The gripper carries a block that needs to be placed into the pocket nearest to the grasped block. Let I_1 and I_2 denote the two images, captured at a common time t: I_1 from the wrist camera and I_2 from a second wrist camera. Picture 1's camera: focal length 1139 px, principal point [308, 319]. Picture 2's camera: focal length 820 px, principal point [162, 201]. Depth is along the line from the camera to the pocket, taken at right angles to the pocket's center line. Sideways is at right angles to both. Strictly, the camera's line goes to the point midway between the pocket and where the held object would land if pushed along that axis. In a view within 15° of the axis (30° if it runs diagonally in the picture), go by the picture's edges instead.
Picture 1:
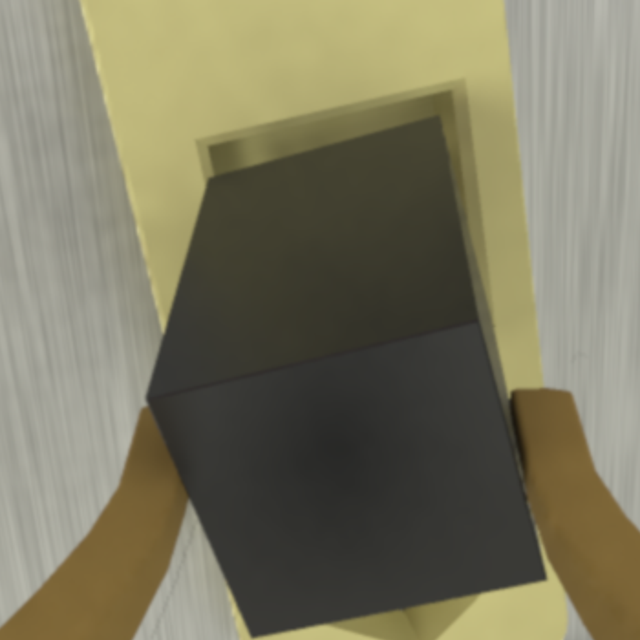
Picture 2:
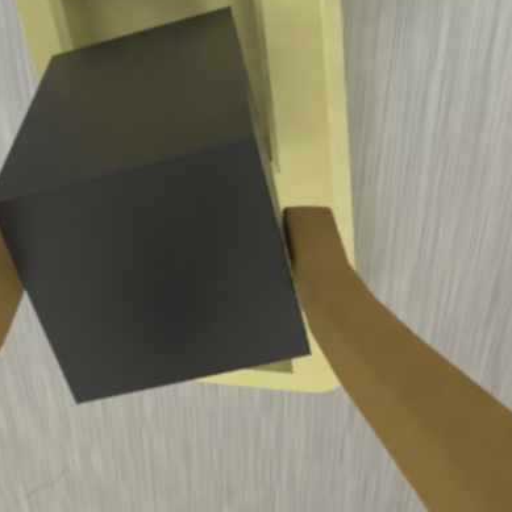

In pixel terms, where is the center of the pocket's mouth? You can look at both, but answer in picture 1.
[354, 239]
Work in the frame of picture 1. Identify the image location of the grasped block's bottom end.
[354, 250]
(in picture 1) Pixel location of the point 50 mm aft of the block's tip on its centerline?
[354, 420]
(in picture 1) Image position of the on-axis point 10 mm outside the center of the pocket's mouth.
[370, 256]
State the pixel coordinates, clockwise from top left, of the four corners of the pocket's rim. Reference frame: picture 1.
[209, 148], [455, 91], [484, 320], [259, 379]
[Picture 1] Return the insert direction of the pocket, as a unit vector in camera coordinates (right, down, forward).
[-0.22, -0.36, 0.91]
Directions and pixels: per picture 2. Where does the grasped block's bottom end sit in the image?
[165, 114]
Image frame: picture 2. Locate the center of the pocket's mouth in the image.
[166, 84]
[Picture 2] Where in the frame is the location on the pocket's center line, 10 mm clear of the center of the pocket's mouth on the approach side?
[153, 105]
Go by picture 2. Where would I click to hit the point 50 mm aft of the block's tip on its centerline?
[159, 230]
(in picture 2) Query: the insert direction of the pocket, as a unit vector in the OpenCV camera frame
[0.28, -0.57, 0.77]
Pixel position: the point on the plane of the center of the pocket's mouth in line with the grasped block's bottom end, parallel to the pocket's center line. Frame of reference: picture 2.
[178, 91]
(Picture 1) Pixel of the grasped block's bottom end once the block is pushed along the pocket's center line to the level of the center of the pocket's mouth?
[339, 232]
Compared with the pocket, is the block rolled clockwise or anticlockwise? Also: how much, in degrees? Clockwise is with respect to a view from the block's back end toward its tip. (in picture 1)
Anticlockwise, 7°
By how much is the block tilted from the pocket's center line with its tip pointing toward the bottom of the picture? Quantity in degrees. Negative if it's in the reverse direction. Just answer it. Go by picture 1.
-8
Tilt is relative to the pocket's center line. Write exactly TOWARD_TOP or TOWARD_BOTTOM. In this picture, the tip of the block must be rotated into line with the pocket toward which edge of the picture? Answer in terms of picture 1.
TOWARD_BOTTOM
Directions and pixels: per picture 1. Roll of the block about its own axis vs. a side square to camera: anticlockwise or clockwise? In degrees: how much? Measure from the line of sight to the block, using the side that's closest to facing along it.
Anticlockwise, 16°
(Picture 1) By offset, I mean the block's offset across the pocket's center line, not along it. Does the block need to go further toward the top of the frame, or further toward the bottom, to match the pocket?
Further toward the bottom
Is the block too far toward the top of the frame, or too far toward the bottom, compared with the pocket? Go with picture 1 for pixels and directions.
Too far toward the top
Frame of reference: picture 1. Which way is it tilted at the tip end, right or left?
right
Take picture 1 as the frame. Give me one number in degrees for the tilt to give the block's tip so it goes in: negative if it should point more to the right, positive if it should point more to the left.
+15°
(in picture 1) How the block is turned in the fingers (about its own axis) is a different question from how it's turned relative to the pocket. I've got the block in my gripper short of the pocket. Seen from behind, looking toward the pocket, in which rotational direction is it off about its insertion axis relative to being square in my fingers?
Counter-clockwise
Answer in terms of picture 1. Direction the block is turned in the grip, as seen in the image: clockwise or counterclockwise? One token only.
counterclockwise
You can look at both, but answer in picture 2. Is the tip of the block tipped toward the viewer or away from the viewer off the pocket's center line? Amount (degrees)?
Away, 14°
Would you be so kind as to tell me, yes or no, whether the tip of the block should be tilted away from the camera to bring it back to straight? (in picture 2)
No
